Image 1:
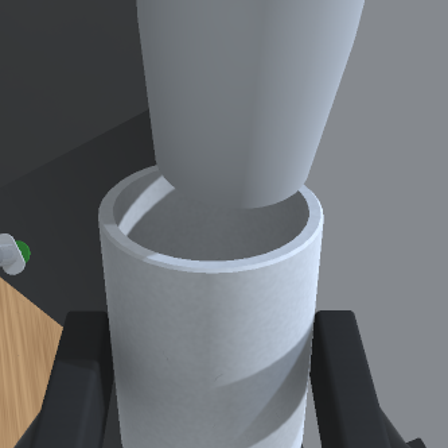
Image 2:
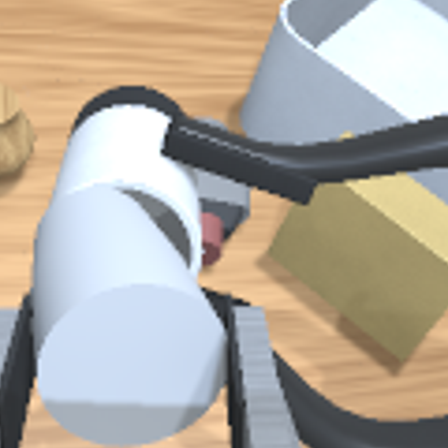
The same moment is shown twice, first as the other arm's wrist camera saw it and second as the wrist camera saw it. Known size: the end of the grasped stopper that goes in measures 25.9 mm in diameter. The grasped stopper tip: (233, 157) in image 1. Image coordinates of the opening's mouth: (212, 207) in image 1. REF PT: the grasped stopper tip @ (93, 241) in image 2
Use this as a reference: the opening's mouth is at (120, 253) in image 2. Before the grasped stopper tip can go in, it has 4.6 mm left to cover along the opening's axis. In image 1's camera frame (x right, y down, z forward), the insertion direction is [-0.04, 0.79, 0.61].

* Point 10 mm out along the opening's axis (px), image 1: (211, 138)
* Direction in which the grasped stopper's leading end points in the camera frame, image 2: [-0.23, -0.31, 0.92]
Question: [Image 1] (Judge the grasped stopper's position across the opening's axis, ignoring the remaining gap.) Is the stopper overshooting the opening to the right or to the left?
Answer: right
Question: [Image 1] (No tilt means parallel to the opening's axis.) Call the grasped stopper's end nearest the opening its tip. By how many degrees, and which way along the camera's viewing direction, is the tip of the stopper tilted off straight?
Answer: 11.4° away from the camera
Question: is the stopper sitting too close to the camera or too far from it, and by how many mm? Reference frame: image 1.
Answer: too far from the camera, 5.8 mm
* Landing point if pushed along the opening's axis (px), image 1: (232, 187)
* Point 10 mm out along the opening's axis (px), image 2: (117, 279)
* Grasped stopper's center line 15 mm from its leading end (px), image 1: (243, 58)
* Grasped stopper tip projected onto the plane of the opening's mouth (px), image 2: (95, 230)
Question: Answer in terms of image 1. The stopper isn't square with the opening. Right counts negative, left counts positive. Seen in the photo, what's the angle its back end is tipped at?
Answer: -4.0°
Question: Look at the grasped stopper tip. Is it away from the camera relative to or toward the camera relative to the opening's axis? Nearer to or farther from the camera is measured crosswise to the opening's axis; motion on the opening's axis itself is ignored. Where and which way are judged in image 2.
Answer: Toward
